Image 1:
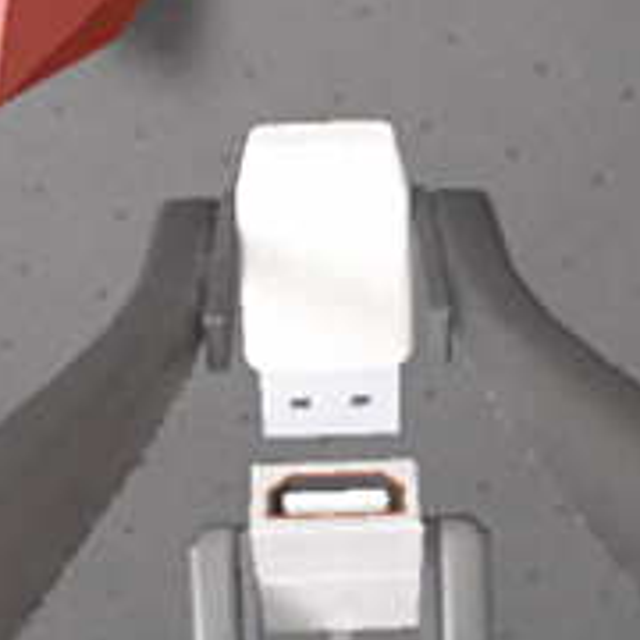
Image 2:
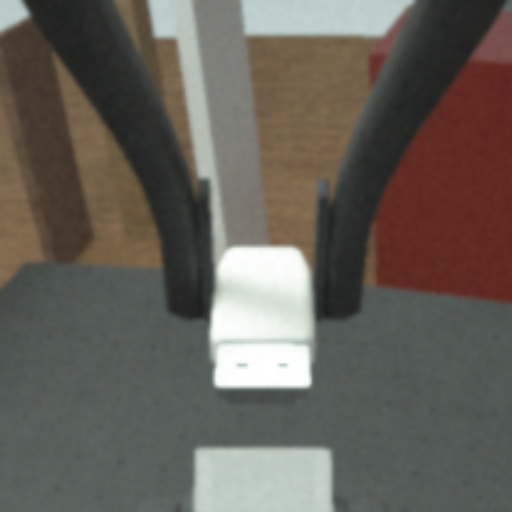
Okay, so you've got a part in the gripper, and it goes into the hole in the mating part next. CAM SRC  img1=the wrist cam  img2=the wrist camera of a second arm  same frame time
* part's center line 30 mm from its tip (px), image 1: (322, 163)
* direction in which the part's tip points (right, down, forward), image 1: [0.04, 0.90, 0.43]
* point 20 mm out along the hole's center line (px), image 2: (263, 339)
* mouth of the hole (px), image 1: (335, 494)
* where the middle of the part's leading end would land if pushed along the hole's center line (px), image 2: (262, 463)
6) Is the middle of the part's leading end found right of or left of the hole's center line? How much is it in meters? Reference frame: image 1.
left, 0.0001 m
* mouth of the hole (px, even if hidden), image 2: (263, 459)
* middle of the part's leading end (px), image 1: (331, 423)
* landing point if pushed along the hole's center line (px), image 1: (334, 483)
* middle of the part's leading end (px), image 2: (262, 395)
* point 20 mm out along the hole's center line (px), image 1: (330, 381)
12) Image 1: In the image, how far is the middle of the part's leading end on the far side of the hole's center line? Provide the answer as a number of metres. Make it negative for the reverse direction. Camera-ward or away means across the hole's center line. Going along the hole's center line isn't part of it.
0.0016
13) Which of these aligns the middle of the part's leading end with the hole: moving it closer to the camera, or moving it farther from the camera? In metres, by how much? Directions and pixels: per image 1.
closer, 0.0016 m
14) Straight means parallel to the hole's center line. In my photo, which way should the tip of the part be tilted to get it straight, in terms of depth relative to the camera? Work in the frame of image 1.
Away from the camera
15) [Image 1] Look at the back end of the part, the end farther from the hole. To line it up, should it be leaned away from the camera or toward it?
Toward it
